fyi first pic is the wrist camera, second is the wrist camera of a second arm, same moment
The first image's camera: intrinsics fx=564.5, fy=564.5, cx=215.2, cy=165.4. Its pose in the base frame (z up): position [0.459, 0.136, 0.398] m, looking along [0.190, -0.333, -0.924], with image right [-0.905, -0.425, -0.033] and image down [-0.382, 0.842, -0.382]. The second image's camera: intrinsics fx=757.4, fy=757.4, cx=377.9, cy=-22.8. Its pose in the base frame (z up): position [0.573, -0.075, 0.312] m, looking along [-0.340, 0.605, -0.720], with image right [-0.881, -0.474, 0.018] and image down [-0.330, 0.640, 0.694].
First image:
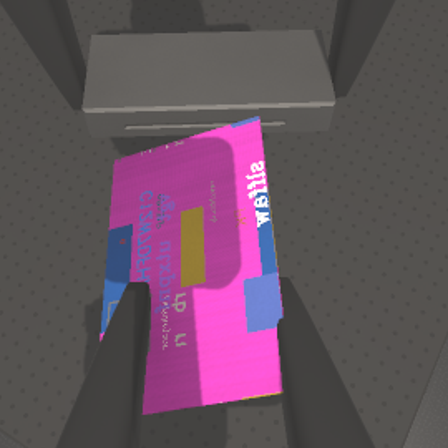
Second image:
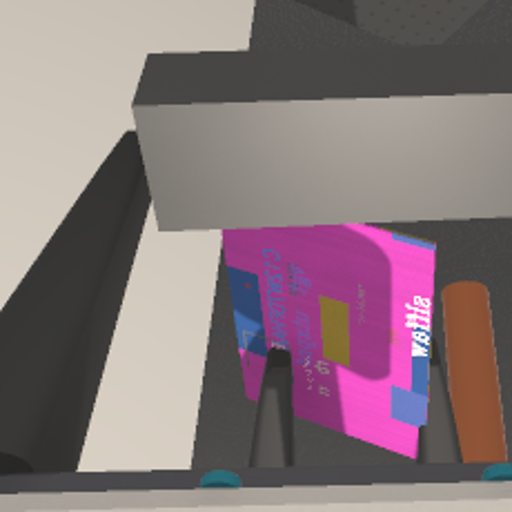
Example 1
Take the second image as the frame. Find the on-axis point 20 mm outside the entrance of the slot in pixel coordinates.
[353, 252]
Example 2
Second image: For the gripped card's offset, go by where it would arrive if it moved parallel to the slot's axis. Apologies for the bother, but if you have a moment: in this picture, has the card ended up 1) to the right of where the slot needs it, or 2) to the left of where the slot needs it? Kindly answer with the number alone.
2
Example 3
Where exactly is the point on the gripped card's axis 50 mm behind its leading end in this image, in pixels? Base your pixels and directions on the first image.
[186, 274]
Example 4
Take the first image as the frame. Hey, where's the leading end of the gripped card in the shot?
[184, 139]
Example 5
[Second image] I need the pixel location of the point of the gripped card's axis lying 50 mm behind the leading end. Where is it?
[328, 348]
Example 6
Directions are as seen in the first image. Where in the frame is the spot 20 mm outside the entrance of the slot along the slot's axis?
[207, 173]
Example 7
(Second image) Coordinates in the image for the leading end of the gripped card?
[320, 211]
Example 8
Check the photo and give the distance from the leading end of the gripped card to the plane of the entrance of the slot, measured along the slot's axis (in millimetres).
5.7 mm
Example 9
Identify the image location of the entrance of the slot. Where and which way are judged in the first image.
[205, 124]
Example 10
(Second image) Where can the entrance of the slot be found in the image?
[352, 194]
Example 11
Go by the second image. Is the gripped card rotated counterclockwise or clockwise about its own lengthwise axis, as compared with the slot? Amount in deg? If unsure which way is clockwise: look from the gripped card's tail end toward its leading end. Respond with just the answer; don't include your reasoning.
counterclockwise, 23 deg
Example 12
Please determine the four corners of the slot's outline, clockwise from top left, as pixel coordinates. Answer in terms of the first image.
[129, 125], [281, 121], [281, 123], [129, 127]
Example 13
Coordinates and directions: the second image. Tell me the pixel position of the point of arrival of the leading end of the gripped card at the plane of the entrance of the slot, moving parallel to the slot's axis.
[319, 193]
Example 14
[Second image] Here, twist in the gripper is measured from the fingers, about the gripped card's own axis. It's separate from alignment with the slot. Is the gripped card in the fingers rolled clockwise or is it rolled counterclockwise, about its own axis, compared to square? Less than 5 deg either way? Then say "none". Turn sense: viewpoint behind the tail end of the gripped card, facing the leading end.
counterclockwise
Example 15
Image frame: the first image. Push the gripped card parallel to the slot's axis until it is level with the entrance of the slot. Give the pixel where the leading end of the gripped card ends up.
[184, 125]
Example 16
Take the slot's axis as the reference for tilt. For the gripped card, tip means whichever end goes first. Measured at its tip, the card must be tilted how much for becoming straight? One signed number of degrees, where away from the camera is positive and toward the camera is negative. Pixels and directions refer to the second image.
-2°
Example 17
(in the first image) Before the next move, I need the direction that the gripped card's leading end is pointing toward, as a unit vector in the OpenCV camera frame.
[-0.04, -0.80, 0.59]
